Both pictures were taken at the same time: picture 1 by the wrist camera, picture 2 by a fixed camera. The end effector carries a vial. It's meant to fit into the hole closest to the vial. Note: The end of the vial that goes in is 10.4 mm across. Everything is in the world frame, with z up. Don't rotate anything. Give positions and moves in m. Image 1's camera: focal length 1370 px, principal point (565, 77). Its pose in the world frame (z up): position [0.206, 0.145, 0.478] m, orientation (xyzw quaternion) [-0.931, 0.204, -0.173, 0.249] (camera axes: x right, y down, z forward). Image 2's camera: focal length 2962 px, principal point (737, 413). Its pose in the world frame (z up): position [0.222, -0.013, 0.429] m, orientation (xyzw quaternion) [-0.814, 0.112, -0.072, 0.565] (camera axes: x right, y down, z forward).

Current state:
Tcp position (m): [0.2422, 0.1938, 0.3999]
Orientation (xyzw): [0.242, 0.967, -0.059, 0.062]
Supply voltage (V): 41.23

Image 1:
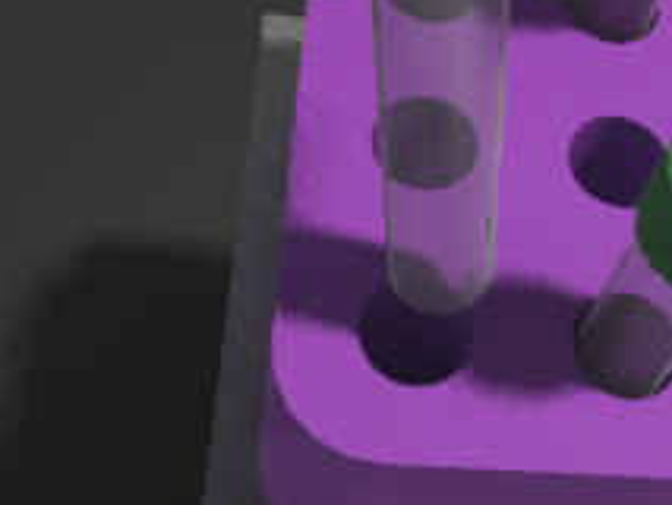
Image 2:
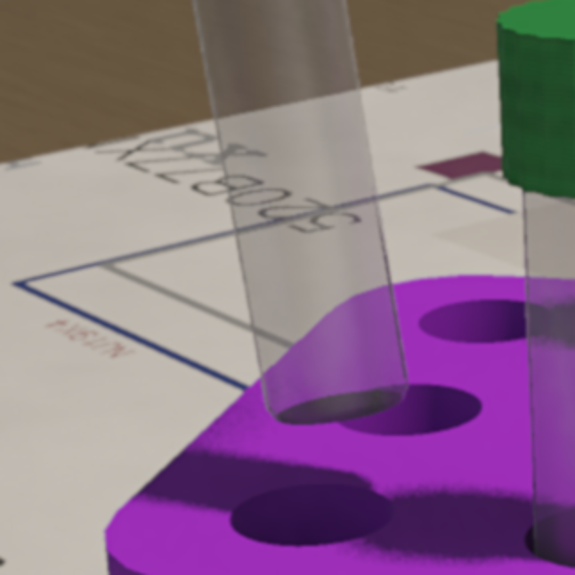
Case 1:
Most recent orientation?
[0.242, 0.967, -0.059, 0.062]
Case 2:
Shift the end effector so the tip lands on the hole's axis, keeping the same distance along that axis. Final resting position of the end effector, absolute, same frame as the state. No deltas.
[0.2395, 0.1914, 0.3999]
